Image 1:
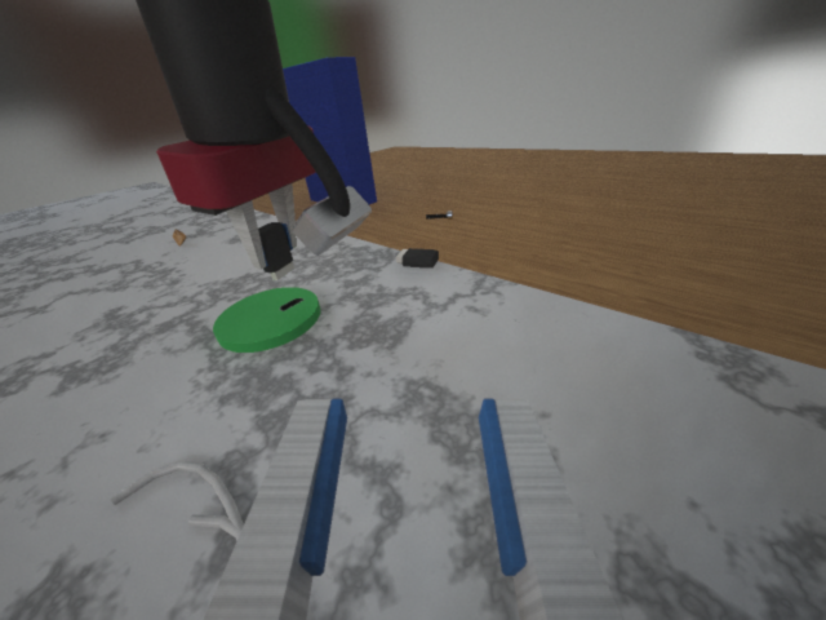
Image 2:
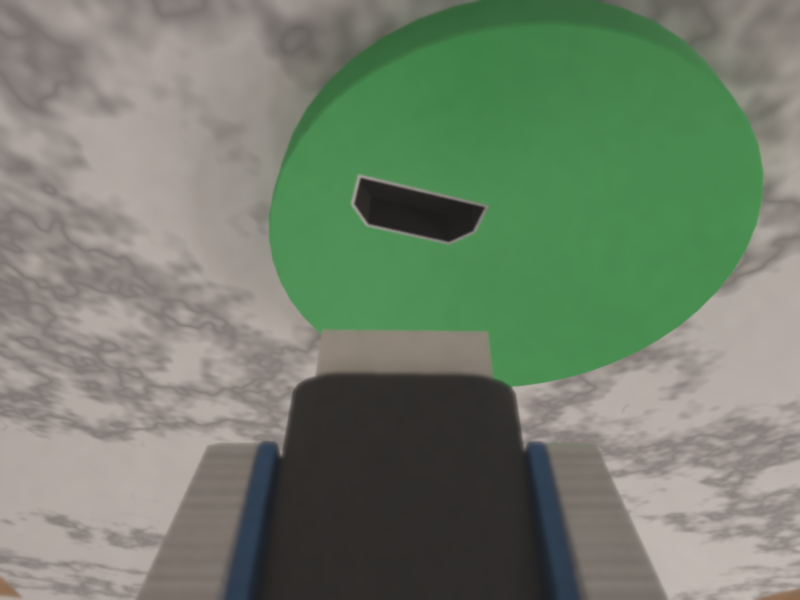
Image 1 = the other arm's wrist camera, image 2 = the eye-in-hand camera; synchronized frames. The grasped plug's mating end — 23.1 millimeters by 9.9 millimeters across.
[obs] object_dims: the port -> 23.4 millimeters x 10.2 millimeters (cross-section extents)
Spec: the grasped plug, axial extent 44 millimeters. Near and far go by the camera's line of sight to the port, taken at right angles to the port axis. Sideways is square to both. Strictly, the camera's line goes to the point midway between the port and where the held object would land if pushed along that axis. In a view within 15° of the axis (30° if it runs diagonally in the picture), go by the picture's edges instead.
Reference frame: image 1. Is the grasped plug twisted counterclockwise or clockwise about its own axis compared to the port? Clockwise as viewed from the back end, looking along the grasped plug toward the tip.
Counterclockwise

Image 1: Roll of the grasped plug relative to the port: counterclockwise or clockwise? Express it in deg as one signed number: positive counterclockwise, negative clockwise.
15

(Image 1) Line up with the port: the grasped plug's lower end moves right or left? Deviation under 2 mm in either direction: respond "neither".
neither

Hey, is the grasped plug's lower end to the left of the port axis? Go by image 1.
No

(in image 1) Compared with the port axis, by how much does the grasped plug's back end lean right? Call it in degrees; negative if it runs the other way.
-1

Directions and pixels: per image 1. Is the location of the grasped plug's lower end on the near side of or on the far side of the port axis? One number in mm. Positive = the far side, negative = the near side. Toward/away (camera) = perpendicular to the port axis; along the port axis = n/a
0.5
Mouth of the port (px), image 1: (291,303)
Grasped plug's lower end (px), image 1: (282,274)
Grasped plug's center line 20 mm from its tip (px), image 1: (275,253)
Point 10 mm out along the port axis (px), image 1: (288,295)
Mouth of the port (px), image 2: (416,213)
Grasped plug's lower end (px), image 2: (404,349)
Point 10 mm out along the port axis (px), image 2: (415,250)
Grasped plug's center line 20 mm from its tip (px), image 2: (402,483)
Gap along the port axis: 31.6 mm
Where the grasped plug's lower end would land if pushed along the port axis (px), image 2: (409,211)
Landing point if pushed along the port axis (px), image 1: (292,303)
